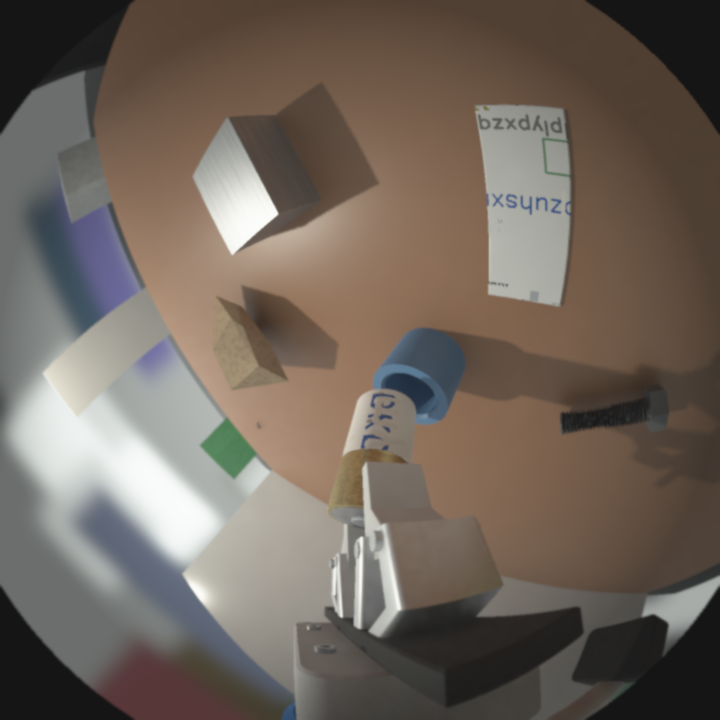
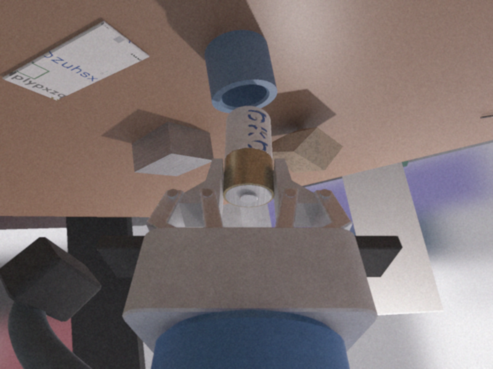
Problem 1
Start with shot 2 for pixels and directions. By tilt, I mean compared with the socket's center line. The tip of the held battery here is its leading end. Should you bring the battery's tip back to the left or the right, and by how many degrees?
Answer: The left, 8°
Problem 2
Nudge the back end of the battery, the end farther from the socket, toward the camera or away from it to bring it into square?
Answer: Away from it
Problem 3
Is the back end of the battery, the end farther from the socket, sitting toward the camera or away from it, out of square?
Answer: Toward the camera
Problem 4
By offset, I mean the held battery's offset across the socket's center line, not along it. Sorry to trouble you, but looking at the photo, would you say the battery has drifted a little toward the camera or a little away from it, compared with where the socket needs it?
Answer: away
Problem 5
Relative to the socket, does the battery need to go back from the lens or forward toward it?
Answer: Forward toward the lens, 6 mm.
